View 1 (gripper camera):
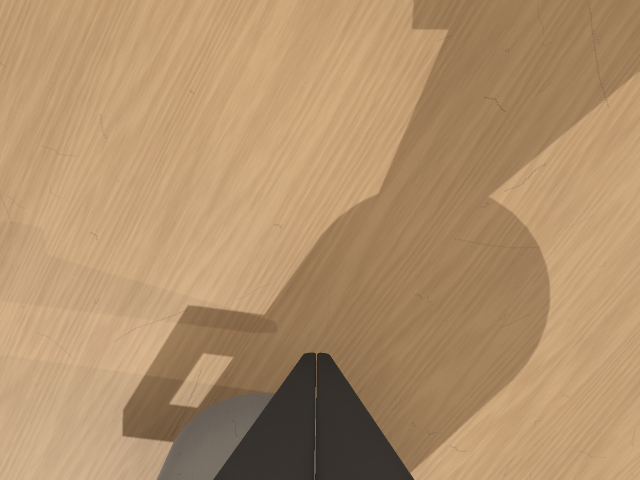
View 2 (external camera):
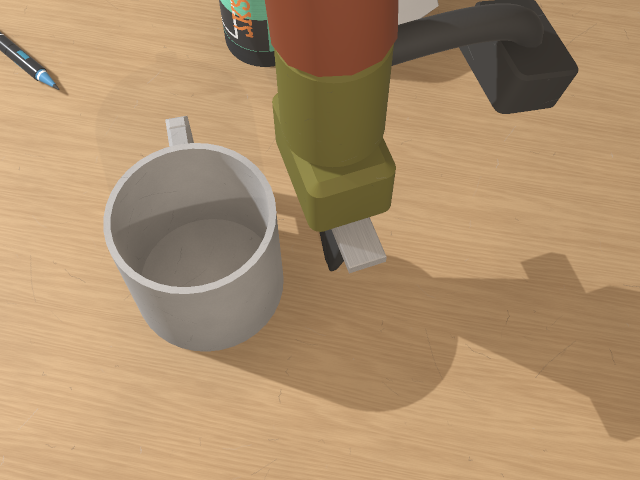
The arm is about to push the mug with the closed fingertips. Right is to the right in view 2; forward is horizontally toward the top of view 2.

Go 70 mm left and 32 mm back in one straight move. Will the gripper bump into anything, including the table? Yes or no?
Yes
